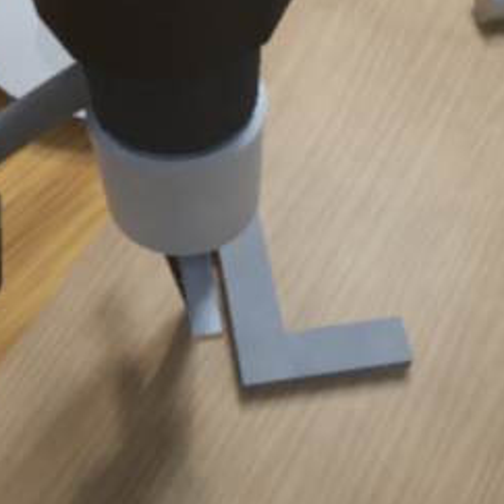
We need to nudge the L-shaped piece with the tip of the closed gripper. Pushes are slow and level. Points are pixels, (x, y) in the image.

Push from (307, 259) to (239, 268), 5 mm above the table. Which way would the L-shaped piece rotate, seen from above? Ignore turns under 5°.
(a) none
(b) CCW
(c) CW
b

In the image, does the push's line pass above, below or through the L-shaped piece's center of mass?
Above it

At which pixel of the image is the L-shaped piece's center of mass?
(286, 316)

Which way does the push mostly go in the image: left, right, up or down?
left
